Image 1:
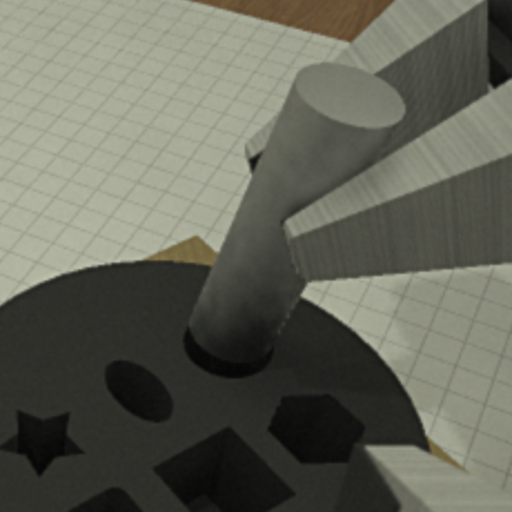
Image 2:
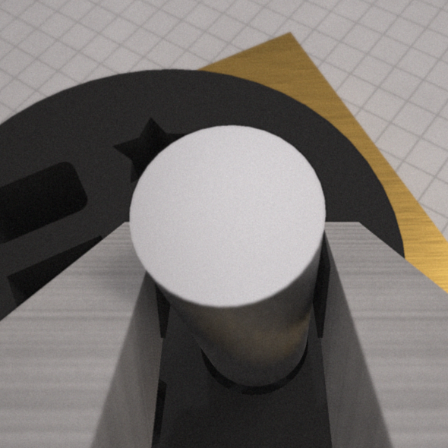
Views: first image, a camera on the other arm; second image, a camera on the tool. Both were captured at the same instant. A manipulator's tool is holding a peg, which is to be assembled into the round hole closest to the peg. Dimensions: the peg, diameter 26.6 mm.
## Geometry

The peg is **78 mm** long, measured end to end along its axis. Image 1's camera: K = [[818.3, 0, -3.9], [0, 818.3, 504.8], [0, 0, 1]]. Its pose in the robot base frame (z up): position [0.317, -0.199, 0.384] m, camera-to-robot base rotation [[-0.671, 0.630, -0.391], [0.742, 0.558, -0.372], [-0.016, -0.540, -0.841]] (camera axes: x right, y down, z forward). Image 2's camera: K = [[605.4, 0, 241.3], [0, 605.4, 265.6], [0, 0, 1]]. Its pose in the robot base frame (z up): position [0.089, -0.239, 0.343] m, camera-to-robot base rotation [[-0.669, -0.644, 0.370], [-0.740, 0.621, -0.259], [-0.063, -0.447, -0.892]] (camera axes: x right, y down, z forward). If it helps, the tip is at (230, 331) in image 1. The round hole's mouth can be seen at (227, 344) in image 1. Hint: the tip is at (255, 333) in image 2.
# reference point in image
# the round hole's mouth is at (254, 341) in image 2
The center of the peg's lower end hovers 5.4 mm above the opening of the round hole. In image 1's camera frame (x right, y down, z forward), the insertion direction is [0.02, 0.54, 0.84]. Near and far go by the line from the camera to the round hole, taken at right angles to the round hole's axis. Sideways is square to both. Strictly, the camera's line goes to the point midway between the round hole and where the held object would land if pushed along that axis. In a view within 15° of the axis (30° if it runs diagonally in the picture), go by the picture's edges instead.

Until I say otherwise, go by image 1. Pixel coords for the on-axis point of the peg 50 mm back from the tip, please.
(299, 195)
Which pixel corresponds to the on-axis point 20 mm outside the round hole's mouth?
(242, 297)
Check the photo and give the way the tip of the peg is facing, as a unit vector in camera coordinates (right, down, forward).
[-0.12, 0.54, 0.83]
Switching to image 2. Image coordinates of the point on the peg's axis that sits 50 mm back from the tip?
(241, 274)
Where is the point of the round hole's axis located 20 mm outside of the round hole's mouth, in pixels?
(250, 313)
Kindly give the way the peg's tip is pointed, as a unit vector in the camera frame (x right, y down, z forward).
[0.07, 0.32, 0.95]
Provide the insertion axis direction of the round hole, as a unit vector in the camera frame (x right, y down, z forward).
[0.06, 0.45, 0.89]
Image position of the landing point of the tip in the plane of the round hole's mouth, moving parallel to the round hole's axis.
(255, 341)
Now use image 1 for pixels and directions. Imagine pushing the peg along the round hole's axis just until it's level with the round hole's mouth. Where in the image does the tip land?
(226, 343)
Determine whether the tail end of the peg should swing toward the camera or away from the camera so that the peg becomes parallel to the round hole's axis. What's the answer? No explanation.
toward
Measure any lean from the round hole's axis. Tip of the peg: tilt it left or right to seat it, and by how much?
Right by 7°
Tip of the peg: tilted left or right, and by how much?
Left by 7°
